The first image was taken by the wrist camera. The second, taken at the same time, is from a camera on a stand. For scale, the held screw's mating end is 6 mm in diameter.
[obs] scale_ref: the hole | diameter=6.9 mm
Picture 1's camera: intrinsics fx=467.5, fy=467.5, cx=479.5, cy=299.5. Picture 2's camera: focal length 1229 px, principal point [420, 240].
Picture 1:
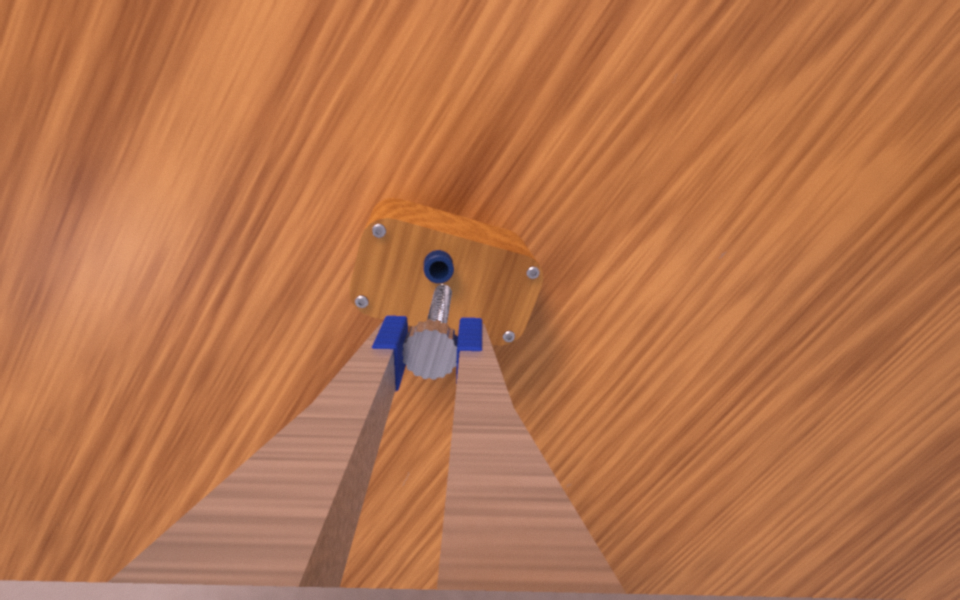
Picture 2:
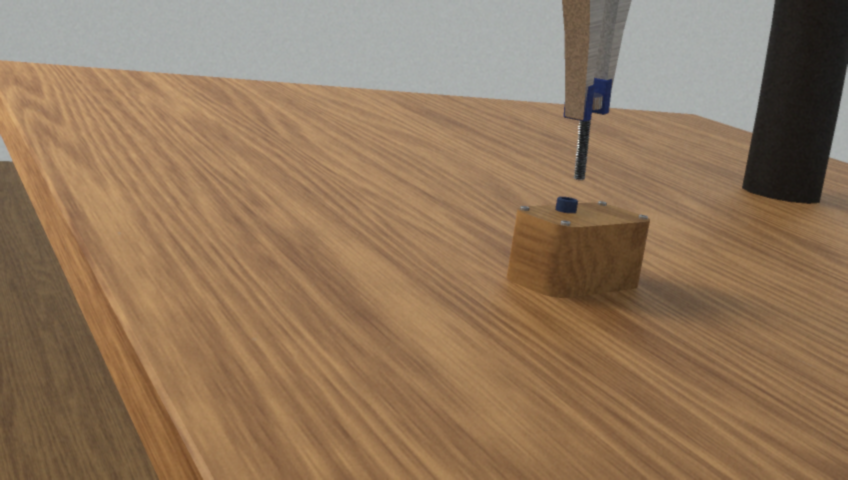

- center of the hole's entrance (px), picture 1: [438, 270]
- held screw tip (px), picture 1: [443, 292]
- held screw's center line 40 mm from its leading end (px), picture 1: [431, 349]
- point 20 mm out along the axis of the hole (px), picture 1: [441, 291]
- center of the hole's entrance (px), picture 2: [567, 198]
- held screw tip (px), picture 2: [579, 178]
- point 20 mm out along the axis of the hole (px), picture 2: [574, 160]
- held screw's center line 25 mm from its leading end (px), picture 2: [584, 130]
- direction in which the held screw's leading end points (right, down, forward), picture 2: [-0.05, 0.94, 0.33]
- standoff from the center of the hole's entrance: 11 mm
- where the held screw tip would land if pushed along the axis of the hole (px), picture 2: [575, 200]
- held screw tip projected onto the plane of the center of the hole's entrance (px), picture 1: [441, 280]
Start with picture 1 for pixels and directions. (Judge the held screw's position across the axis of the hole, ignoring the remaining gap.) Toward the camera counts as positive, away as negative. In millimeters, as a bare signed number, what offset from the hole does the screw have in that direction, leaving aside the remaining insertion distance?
-4
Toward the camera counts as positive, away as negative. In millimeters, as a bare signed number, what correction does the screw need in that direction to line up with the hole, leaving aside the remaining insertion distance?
4
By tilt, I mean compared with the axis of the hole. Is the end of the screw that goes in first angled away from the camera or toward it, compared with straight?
away
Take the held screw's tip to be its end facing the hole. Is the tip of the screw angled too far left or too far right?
Too far right
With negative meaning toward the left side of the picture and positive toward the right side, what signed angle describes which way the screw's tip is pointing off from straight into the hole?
+6.6°
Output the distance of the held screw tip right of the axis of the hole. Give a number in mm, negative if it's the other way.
+1
